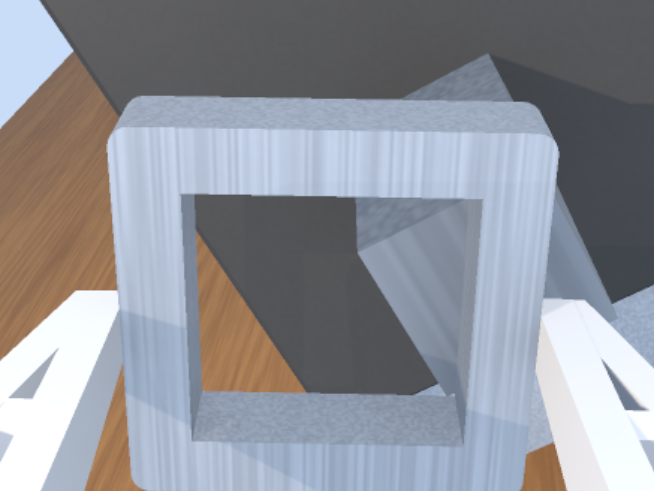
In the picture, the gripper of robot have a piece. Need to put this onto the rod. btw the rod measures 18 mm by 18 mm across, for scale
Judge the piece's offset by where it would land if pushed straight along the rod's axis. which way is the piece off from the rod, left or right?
left

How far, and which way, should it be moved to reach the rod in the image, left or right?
14.6 mm right

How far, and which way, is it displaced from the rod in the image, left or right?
14.6 mm left

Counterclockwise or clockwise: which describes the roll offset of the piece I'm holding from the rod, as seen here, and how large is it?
Clockwise, 30°.

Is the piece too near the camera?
Yes

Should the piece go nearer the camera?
No
